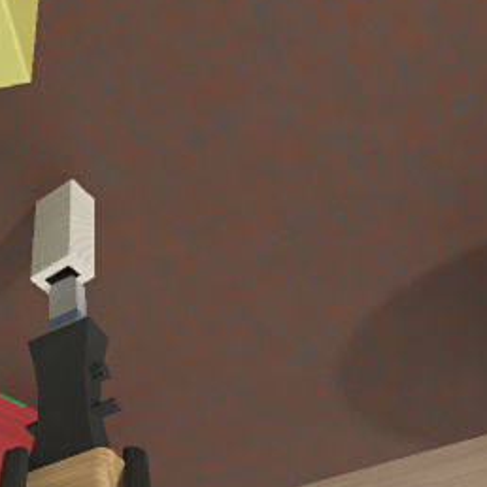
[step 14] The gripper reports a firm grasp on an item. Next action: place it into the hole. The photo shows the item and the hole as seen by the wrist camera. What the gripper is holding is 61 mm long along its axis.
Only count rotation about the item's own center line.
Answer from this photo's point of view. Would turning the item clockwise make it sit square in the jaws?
Yes
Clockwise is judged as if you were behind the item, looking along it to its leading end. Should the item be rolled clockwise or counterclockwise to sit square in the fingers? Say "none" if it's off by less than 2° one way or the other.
Clockwise
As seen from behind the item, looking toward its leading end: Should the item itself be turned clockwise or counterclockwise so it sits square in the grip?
Clockwise
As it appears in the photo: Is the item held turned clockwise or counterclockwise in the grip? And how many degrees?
31° counterclockwise
